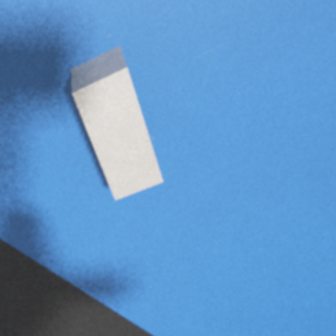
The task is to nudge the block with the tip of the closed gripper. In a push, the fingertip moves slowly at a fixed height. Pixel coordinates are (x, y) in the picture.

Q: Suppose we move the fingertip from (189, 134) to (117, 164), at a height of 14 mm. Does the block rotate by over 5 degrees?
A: Yes
